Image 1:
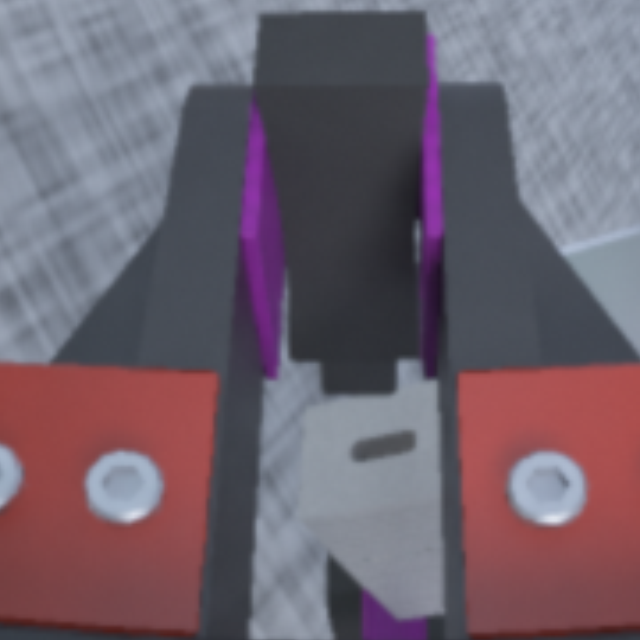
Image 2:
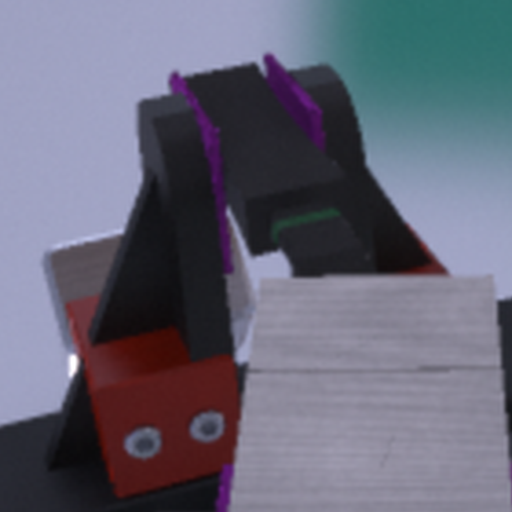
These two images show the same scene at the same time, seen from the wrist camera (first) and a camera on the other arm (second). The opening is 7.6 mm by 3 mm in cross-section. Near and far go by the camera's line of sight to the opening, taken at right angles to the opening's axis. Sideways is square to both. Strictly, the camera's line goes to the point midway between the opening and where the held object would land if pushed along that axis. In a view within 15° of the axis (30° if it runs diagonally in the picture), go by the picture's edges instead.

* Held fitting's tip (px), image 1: (359, 385)
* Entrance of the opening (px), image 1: (383, 446)
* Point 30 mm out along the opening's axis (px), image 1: (256, 283)
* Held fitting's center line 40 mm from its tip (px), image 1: (344, 107)
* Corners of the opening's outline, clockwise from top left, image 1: (351, 441), (416, 428), (416, 451), (350, 464)
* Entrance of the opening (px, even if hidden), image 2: (379, 344)
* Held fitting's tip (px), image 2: (333, 264)
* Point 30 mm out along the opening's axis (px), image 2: (383, 157)
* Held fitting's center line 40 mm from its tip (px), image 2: (227, 113)
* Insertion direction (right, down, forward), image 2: [0.00, 0.63, -0.77]
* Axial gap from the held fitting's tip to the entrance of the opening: 17.5 mm
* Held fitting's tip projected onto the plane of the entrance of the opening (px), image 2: (324, 383)
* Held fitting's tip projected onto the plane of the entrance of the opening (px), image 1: (426, 472)
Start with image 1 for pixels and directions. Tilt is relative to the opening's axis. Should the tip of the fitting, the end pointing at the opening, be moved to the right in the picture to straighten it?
Yes
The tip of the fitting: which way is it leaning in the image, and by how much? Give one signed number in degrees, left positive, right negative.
15°
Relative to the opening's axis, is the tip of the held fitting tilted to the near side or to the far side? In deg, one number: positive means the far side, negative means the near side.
17
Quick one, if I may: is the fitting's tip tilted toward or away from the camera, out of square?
Away
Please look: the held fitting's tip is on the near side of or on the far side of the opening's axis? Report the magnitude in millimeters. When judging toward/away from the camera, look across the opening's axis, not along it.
Near side, 6.3 mm
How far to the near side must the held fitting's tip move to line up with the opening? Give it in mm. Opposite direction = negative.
-6.3
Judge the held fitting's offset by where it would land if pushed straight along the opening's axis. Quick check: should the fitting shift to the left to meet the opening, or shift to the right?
It should shift to the left.
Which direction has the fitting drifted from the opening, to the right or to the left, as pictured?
It has drifted to the right.
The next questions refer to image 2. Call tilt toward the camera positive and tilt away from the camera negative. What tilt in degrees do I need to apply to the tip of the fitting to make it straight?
-8°
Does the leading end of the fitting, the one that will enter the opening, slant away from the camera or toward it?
toward
